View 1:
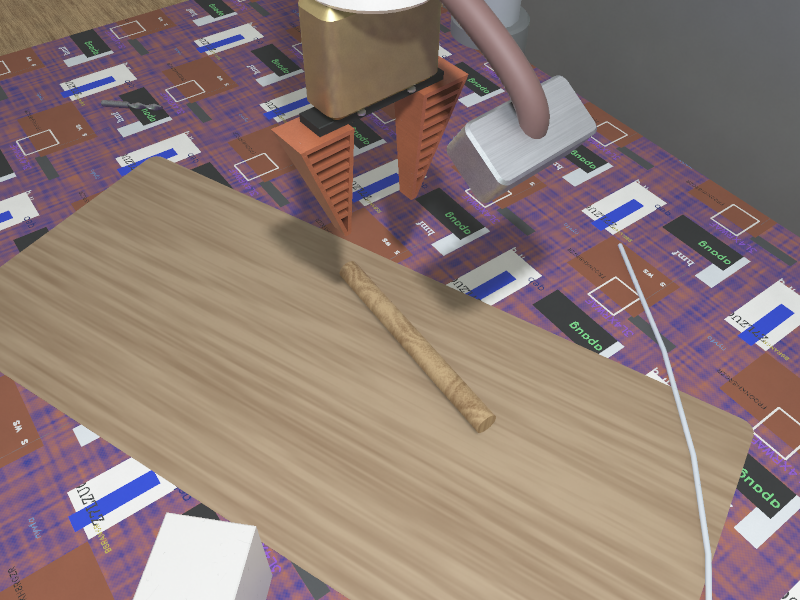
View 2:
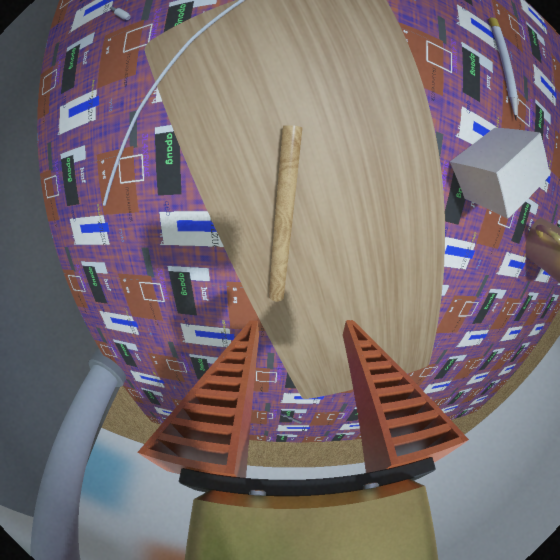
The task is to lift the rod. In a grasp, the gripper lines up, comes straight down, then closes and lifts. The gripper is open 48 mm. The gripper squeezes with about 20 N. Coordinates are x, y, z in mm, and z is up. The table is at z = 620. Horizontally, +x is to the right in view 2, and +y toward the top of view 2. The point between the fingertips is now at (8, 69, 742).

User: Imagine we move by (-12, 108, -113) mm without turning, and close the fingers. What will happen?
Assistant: It's held firmly, and lifts cleanly.
